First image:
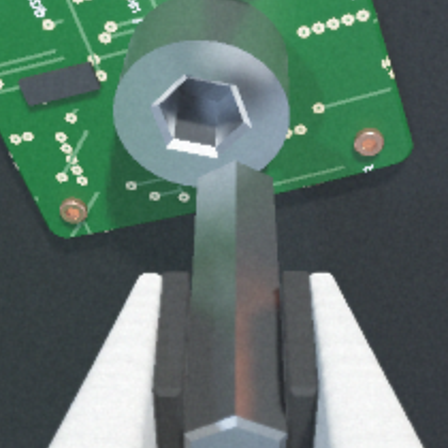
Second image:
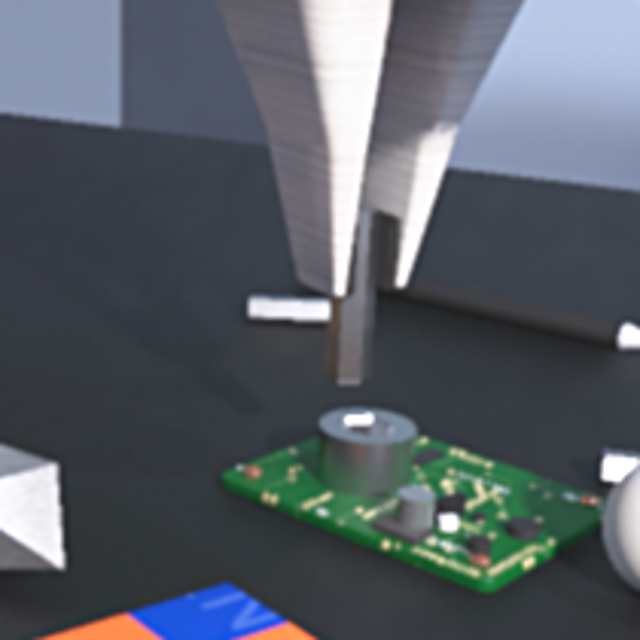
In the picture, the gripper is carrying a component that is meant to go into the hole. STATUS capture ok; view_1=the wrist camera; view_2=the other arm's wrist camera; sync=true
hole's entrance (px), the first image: (200, 117)
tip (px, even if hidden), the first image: (235, 191)
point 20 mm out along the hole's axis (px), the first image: (187, 225)
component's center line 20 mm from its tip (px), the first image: (235, 319)
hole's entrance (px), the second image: (368, 425)
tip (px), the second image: (347, 377)
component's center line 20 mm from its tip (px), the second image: (352, 285)
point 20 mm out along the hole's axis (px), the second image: (376, 336)
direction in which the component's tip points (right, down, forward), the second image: [-0.03, 0.90, 0.44]
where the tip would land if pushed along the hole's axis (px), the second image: (343, 424)
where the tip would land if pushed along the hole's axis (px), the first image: (238, 138)

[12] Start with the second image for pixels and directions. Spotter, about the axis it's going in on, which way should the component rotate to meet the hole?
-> Counterclockwise

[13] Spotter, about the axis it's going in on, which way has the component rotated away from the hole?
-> Clockwise

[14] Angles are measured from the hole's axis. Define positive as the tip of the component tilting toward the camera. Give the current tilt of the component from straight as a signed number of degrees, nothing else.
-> -2

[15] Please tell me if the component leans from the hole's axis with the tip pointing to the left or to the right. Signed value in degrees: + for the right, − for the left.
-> 2

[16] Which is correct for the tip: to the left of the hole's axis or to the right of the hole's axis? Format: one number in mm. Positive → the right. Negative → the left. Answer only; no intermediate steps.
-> -5.3

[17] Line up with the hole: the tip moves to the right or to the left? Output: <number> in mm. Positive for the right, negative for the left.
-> 5.3

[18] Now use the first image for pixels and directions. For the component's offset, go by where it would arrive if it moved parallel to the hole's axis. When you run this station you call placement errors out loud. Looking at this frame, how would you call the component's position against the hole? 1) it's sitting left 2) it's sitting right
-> 2

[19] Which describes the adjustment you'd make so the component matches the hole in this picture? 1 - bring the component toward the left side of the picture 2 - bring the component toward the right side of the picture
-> 1
